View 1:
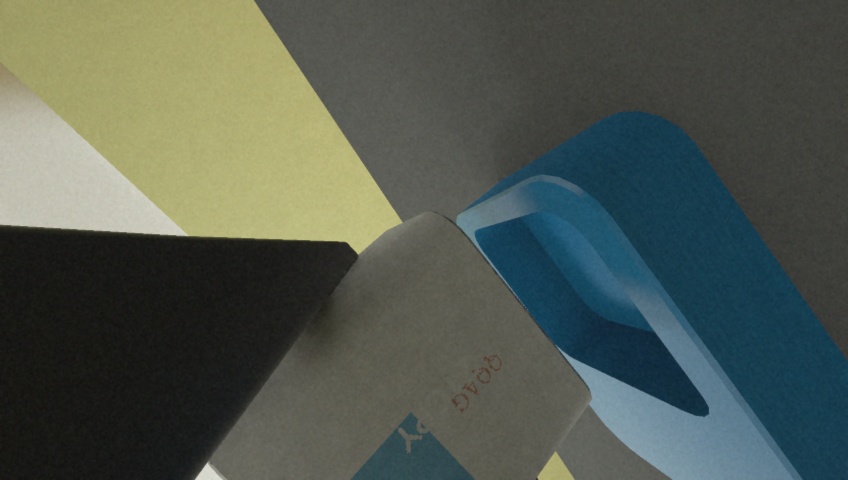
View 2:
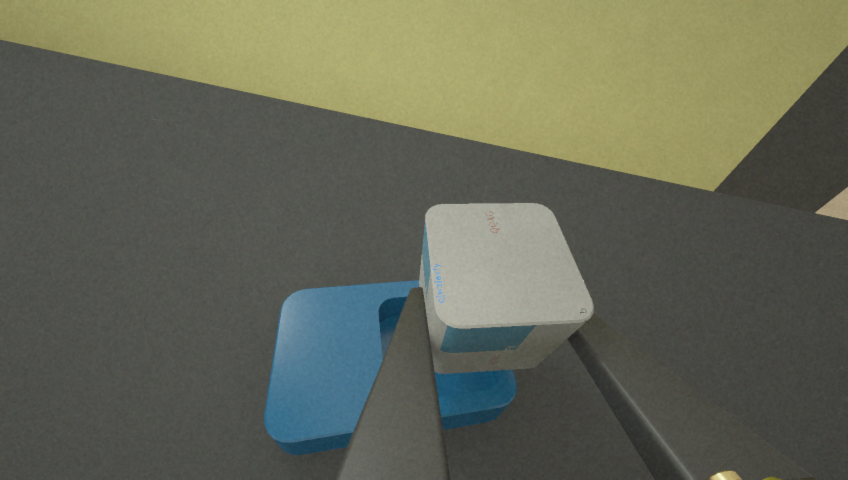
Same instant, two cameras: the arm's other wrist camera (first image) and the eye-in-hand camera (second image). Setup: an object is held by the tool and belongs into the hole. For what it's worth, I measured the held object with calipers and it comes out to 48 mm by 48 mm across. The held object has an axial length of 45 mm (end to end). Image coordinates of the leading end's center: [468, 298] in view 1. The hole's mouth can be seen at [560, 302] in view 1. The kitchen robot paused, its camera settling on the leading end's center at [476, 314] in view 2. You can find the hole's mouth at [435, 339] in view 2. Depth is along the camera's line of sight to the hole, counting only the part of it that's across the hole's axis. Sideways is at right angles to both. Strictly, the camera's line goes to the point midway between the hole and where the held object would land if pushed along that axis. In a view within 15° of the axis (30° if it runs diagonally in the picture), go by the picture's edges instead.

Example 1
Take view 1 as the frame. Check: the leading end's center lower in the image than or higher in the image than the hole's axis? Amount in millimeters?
Higher, 15 mm
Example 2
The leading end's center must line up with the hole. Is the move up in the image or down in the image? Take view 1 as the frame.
Down
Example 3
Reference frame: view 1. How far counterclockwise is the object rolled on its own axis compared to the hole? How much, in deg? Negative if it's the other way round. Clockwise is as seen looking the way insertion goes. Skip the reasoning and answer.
-5
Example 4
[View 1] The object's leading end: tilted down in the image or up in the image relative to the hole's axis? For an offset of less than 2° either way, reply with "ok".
Up
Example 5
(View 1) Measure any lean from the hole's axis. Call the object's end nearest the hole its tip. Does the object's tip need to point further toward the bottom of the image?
Yes
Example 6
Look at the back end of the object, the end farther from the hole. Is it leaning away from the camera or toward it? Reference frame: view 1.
Toward it
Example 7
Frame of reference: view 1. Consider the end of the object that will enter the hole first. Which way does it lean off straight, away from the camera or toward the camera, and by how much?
Away from the camera, 5°
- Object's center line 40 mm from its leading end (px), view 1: [337, 435]
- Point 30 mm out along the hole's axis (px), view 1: [470, 385]
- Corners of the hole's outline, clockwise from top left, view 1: [468, 231], [561, 204], [729, 432], [559, 352]
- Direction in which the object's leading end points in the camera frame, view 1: [0.71, -0.65, 0.28]
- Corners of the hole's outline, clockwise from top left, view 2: [377, 299], [472, 290], [505, 387], [386, 405]
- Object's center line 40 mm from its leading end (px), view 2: [498, 263]
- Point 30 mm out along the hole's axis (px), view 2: [445, 303]
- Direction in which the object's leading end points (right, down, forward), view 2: [-0.06, 0.62, 0.79]
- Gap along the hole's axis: 18 mm
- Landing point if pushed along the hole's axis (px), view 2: [467, 334]
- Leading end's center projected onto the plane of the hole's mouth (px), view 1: [521, 252]
